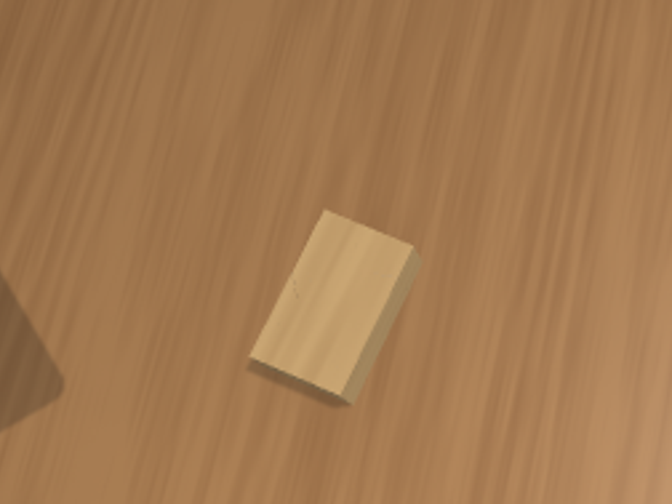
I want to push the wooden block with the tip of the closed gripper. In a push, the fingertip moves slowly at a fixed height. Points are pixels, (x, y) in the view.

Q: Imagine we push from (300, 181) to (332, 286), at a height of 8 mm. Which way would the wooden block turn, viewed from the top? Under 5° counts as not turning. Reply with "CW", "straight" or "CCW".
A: CW
